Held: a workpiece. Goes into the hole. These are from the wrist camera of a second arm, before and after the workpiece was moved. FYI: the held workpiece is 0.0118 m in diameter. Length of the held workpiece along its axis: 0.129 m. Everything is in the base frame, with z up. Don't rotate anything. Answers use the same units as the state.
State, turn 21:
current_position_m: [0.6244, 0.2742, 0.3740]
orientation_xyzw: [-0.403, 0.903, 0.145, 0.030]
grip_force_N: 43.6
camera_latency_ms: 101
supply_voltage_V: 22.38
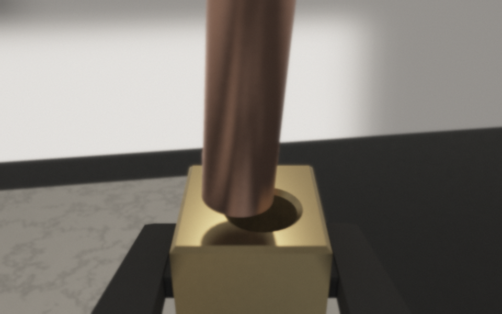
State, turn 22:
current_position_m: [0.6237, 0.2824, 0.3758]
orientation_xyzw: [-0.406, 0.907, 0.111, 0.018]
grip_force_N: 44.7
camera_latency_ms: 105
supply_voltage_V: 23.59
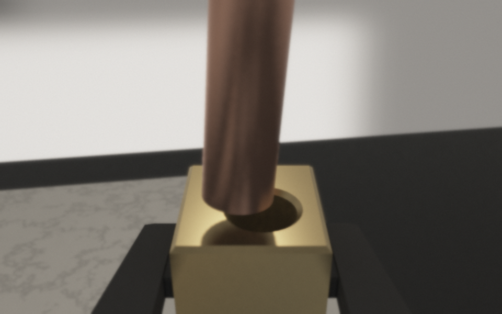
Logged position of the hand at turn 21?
[0.6244, 0.2742, 0.3740]
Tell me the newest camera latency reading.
105 ms
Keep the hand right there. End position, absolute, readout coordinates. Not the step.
[0.6237, 0.2824, 0.3758]
